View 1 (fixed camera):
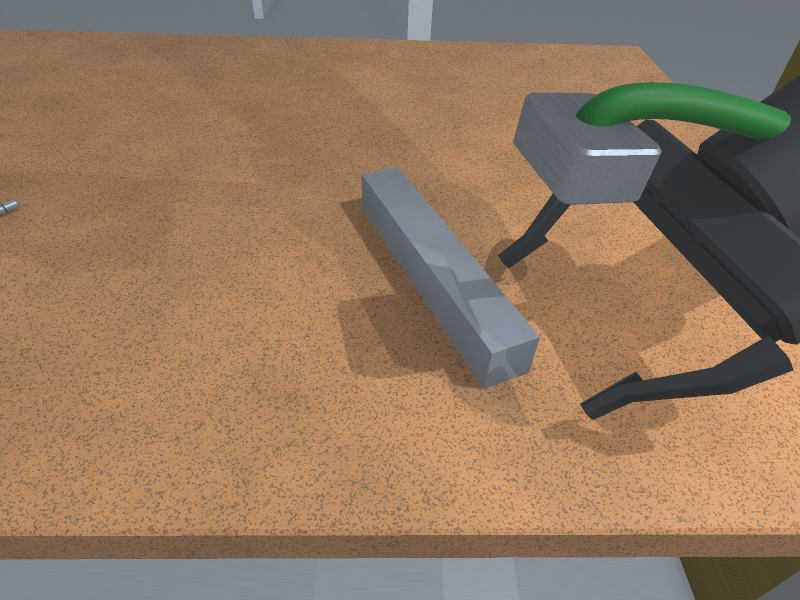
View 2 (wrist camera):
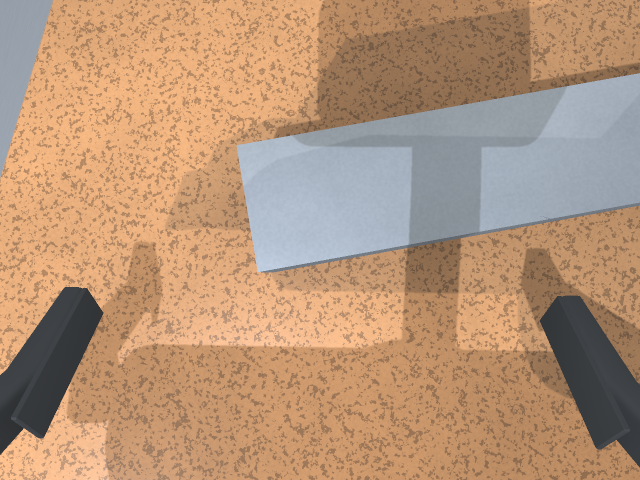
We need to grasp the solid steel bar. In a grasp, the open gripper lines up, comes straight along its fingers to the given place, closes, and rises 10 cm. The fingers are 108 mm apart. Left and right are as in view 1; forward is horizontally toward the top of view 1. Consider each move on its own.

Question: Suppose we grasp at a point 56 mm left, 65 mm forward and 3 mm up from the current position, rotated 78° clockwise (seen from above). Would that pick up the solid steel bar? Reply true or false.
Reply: true

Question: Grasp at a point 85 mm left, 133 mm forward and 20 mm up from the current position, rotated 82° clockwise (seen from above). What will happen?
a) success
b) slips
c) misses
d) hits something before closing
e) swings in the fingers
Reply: c

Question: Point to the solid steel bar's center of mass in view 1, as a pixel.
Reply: (434, 260)

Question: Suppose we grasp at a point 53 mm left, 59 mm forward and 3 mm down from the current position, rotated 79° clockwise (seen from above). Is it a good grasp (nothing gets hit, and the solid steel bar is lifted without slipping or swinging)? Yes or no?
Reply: Yes

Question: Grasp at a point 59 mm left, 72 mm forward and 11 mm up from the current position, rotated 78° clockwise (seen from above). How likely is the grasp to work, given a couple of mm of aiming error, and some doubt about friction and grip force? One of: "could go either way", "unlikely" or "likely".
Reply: could go either way

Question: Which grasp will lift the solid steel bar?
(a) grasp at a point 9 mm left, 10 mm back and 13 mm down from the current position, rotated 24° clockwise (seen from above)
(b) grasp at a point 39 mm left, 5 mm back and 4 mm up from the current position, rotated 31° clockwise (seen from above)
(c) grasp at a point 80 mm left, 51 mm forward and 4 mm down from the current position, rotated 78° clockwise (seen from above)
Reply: (c)
